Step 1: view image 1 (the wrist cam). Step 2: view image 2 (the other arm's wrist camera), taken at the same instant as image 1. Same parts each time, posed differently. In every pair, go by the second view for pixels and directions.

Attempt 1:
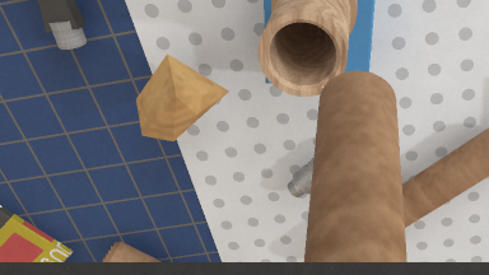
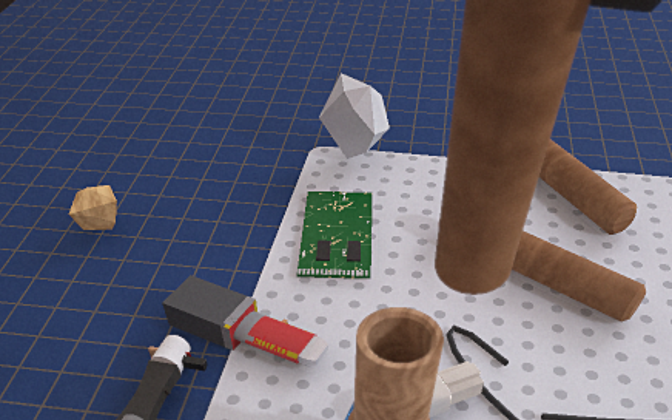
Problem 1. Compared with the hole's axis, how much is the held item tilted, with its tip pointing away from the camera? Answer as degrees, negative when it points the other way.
12
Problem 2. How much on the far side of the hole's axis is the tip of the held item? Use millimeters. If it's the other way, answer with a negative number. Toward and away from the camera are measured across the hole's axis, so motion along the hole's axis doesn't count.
-1.7
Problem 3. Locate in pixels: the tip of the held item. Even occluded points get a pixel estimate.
(471,270)
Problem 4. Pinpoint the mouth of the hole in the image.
(399,336)
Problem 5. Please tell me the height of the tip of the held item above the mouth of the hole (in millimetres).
23.5 mm

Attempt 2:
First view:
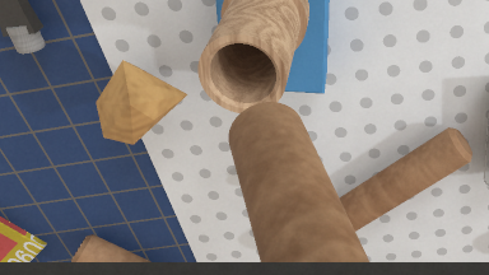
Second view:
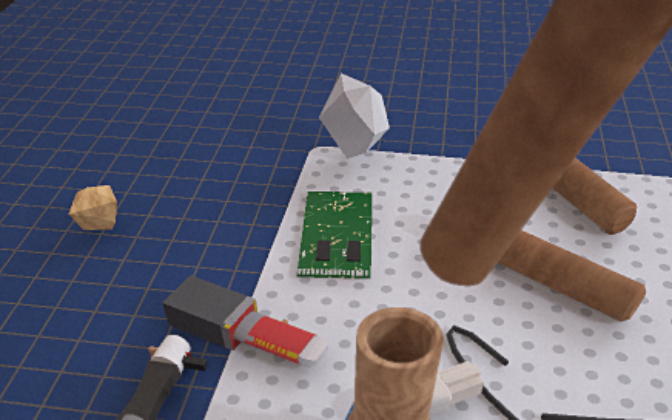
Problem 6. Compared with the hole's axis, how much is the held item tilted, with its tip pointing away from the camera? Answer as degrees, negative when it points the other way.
4
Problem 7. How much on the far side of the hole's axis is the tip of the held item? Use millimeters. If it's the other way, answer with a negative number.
-1.9
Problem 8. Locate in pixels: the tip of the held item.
(450,263)
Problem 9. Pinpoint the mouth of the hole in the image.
(399,336)
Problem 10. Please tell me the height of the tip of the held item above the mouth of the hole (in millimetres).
24.7 mm

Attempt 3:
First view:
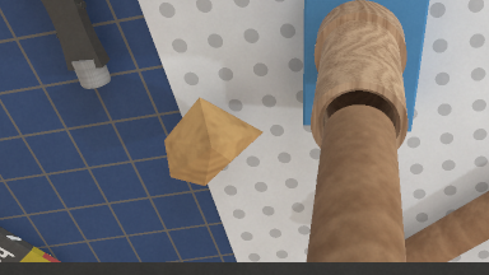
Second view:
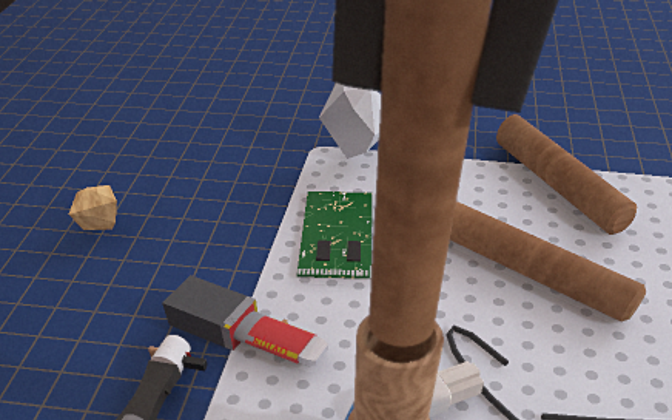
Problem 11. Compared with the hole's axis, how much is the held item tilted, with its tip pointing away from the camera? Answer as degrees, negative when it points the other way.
0
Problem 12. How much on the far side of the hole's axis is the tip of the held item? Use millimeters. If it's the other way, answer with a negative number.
-0.3
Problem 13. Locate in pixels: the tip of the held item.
(400,329)
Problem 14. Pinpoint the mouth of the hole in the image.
(399,336)
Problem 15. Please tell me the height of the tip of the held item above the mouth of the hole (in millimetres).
2.6 mm

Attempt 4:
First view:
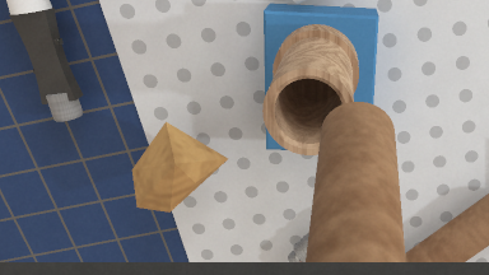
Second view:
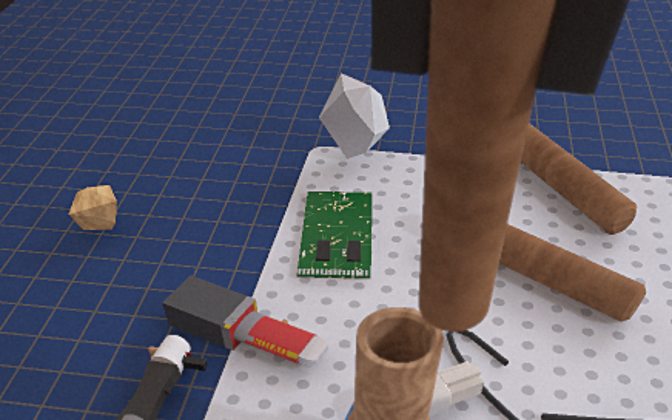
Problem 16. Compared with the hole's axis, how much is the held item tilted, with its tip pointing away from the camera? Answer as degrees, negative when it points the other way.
11
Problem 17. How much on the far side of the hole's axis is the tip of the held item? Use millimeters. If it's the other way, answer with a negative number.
-1.5
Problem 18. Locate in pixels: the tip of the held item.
(453,308)
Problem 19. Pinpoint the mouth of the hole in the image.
(399,336)
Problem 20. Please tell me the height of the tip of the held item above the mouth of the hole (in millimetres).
12.3 mm

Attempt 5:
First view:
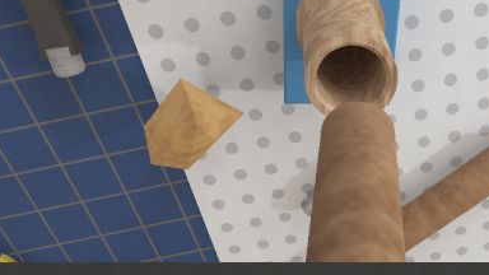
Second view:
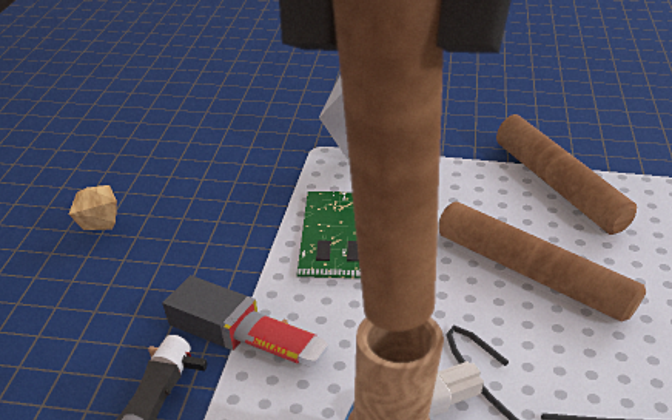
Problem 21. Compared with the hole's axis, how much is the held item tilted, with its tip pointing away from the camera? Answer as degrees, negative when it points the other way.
2
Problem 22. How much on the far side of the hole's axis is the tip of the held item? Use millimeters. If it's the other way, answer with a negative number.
-6.0
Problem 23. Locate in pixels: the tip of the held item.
(399,312)
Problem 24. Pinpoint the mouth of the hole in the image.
(399,336)
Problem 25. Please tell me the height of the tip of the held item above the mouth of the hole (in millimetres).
13.0 mm
